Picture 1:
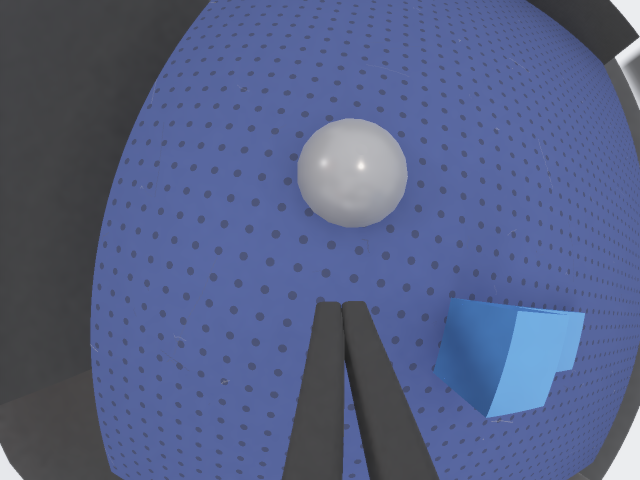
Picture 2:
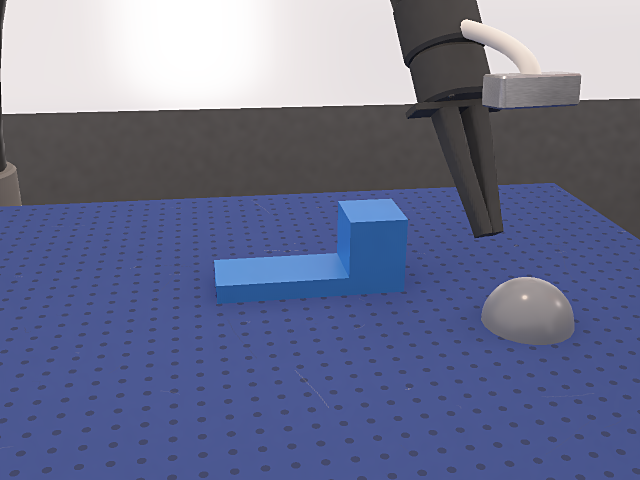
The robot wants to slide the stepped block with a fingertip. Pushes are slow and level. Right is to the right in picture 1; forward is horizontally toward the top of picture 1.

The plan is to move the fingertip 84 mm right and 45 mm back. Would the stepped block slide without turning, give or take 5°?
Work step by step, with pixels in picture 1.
The push goes from (340, 315) to (495, 383).
In picture 1, it goes mostly right.
The center of mass is at (518, 346). Projected to the push's height, it's at (536, 352).
The push's line passes below the center of mass.
Pushing right, below the center of mass, turns it counterclockwise.
Answer: No.

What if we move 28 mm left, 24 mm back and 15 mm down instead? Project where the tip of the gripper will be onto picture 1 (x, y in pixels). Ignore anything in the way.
(277, 356)

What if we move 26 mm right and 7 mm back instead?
(401, 327)

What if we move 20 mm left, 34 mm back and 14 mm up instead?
(291, 404)

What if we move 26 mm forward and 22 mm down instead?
(336, 255)

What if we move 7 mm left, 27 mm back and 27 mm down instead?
(321, 355)
